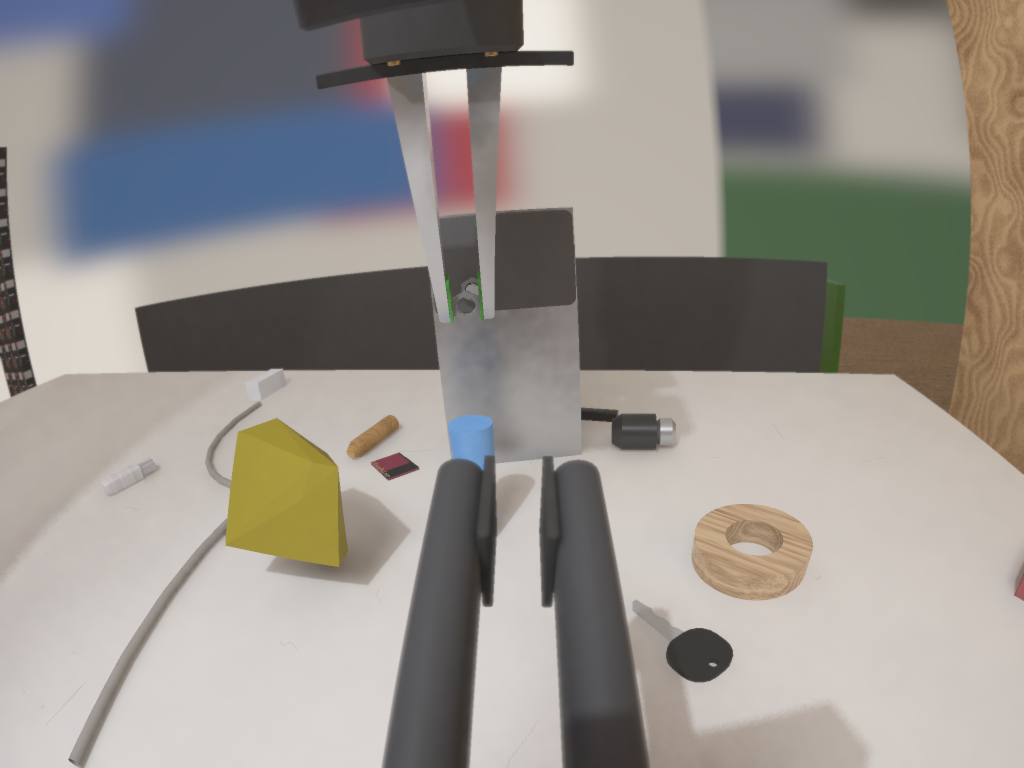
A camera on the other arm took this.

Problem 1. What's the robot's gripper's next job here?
Shift the grasped part 2.6 mm right and 1.0 mm up in the image. Then guide it straight on.
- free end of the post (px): (472, 291)
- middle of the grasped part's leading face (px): (466, 304)
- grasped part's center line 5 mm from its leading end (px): (466, 306)
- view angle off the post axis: 7°
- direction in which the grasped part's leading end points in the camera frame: [-0.09, -0.31, 0.95]
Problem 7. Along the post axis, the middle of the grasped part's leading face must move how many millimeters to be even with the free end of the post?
Hard to tell when looking along the axis: about 19 to 48 mm. A look from the side would help.
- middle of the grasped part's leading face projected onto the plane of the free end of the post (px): (467, 293)
